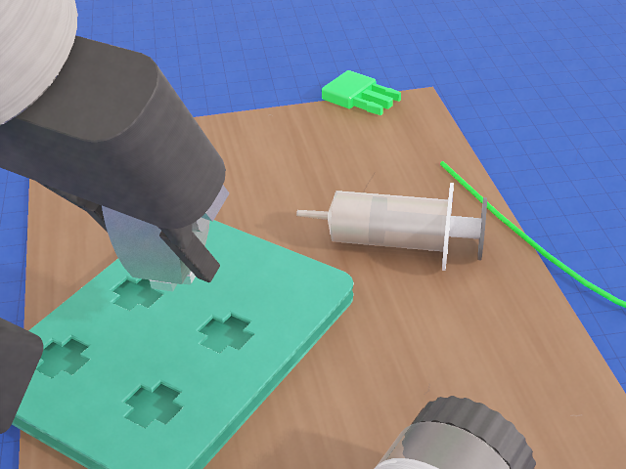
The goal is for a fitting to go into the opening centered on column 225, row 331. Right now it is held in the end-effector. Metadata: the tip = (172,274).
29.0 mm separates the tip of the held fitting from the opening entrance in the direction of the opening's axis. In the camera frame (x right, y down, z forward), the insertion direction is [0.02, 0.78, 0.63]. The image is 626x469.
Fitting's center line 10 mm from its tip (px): (168,254)
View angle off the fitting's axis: 52°
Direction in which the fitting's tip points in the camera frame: [0.06, 0.79, 0.61]
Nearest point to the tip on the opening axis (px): (219,276)
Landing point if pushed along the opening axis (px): (180,330)
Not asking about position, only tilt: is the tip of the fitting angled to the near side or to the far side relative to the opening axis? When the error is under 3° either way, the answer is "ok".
ok
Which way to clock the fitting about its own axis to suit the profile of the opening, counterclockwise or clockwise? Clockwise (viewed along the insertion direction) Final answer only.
Clockwise
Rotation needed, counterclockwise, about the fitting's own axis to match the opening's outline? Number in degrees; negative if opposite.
-17
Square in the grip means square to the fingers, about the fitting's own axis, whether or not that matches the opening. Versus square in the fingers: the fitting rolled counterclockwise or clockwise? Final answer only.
Counterclockwise
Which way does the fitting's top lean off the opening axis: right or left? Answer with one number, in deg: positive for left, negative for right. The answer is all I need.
2
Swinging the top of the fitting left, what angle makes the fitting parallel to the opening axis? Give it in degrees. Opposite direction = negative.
-2
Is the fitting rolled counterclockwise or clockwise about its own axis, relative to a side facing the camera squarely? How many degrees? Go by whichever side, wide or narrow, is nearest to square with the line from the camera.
29° clockwise
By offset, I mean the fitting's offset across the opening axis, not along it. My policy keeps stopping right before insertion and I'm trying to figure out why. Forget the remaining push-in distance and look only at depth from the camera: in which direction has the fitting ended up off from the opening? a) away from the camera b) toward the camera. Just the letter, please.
a
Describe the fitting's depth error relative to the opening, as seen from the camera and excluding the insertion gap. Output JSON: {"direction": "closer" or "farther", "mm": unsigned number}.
{"direction": "farther", "mm": 4.7}
